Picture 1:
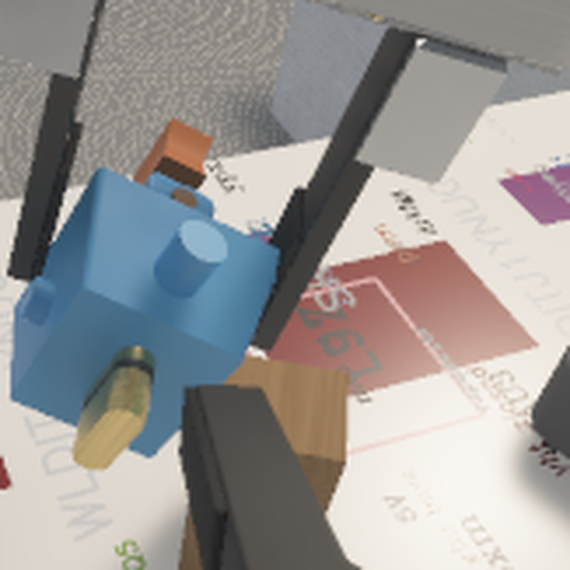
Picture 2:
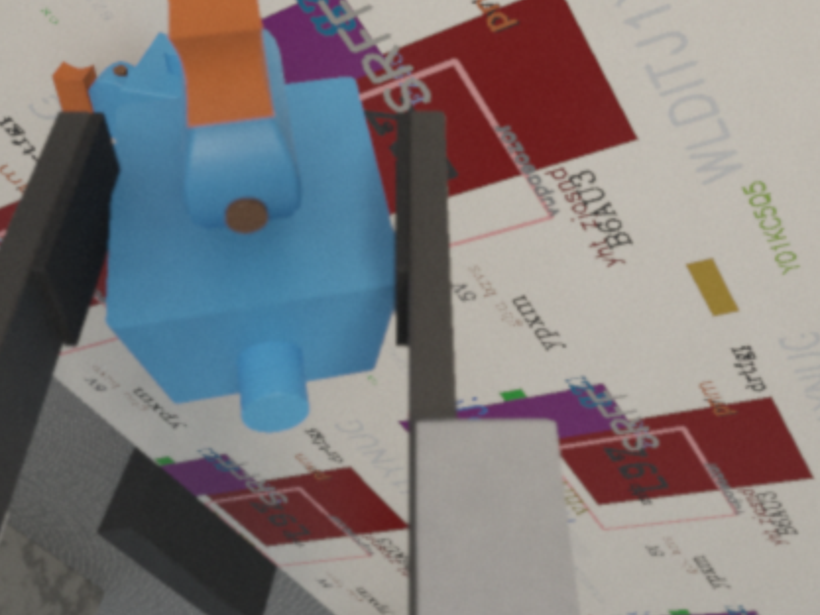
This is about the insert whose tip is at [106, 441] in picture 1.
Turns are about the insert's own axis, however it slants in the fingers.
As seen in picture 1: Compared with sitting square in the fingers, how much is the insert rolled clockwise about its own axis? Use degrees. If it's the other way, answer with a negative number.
11

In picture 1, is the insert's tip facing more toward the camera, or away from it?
toward

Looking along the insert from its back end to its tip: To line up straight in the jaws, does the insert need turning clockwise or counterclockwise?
clockwise
